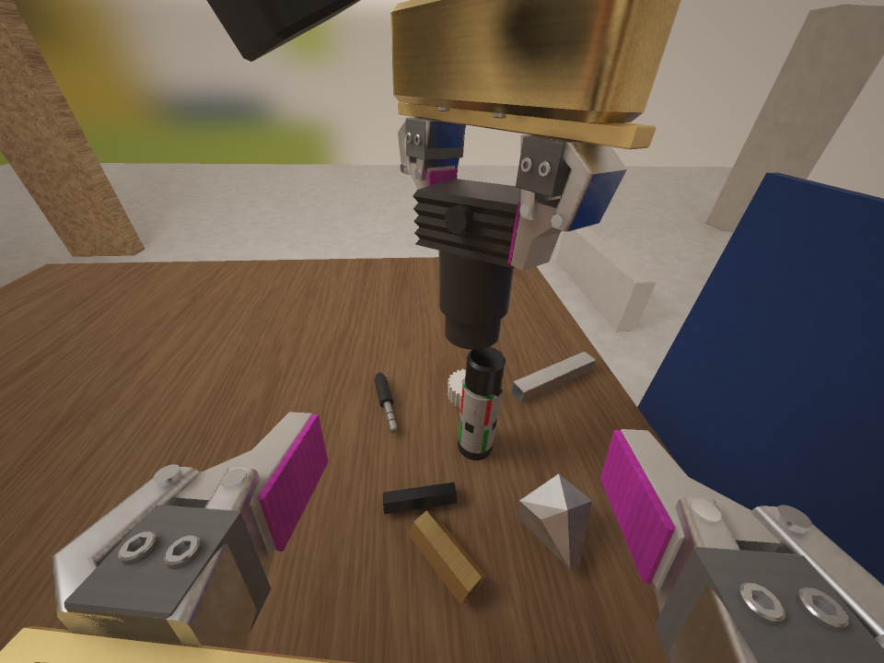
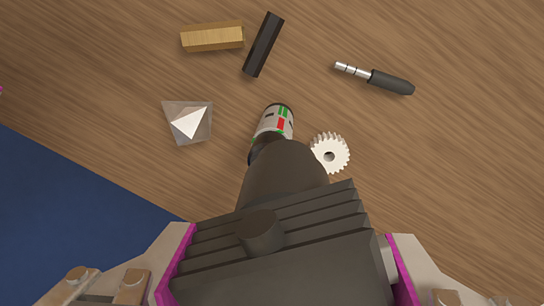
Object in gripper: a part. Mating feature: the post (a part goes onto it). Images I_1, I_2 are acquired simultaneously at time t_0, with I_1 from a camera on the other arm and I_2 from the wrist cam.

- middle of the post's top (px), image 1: (486, 356)
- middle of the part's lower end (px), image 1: (471, 333)
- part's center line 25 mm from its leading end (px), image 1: (474, 297)
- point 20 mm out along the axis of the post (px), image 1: (490, 330)
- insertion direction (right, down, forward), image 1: [-0.02, 0.80, 0.60]
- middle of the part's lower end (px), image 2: (286, 168)
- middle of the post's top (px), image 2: (267, 163)
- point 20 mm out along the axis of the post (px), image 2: (263, 180)
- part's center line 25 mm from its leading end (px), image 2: (286, 193)
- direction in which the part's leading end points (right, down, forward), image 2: [0.05, -0.40, 0.91]
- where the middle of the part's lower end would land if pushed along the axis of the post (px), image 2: (287, 158)
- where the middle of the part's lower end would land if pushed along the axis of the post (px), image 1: (470, 348)
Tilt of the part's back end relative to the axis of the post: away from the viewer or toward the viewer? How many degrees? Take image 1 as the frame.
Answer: 1° away
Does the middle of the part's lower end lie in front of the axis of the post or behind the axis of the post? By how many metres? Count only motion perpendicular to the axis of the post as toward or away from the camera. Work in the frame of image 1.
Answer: 0.006 m behind
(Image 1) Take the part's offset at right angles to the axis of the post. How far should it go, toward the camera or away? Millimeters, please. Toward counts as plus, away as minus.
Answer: +6 mm
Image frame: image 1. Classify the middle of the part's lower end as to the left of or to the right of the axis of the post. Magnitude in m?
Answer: 0.010 m left
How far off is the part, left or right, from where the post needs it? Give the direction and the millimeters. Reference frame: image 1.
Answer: 10 mm left
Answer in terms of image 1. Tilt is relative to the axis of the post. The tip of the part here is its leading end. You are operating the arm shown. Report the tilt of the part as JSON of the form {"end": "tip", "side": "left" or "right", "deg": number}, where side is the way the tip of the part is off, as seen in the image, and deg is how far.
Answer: {"end": "tip", "side": "right", "deg": 2}
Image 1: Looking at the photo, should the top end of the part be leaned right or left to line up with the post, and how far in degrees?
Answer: Right, 2°
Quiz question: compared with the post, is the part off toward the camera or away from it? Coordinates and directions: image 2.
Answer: Toward it
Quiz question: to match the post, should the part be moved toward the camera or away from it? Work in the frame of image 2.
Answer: Away from it
